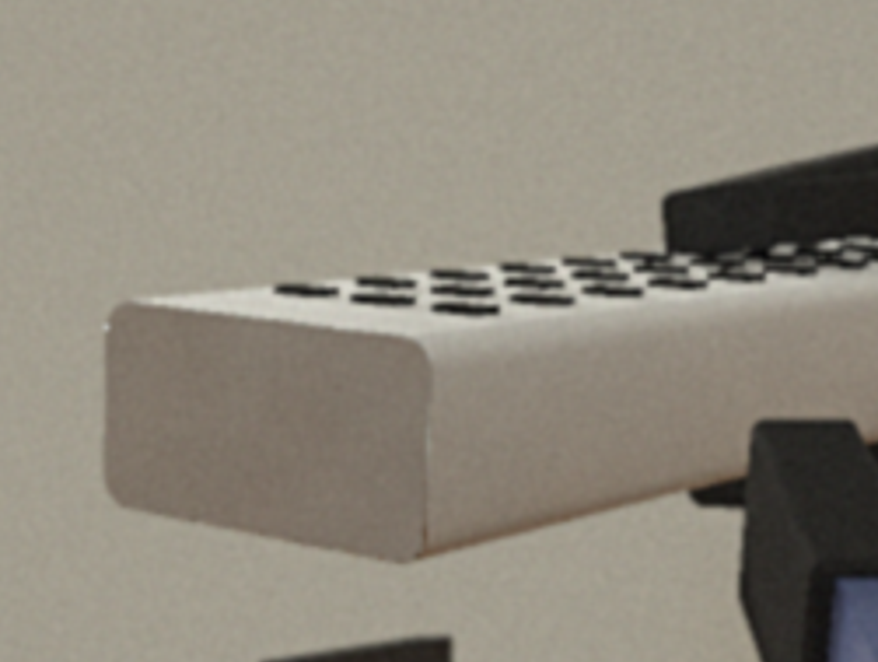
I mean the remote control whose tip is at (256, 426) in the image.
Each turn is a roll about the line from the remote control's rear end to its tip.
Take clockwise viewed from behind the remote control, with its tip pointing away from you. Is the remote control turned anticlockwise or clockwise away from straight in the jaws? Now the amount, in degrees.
Anticlockwise, 10 deg
